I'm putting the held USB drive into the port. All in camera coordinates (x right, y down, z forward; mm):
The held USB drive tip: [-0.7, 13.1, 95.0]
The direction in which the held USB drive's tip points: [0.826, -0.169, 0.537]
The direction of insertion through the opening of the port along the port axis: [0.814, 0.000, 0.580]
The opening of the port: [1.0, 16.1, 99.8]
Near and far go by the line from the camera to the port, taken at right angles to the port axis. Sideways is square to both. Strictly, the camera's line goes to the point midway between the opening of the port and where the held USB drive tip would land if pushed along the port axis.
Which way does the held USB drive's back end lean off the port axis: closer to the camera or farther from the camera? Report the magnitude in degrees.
4° farther
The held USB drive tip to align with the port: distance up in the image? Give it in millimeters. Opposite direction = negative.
-2
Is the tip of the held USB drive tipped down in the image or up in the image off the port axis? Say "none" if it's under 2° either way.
up
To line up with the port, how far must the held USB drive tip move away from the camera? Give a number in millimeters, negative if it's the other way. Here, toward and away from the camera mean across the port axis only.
3
